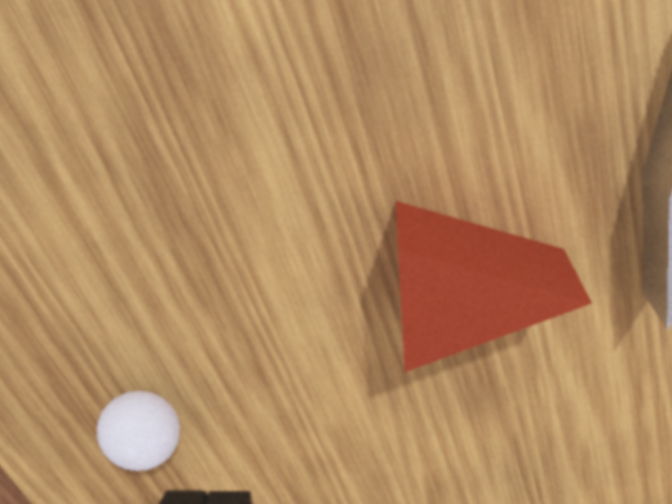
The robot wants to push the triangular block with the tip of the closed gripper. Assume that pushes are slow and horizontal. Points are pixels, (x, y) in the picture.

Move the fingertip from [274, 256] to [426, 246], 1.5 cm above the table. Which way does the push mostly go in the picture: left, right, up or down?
right

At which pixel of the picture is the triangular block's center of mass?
[458, 281]

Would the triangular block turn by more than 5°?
Yes
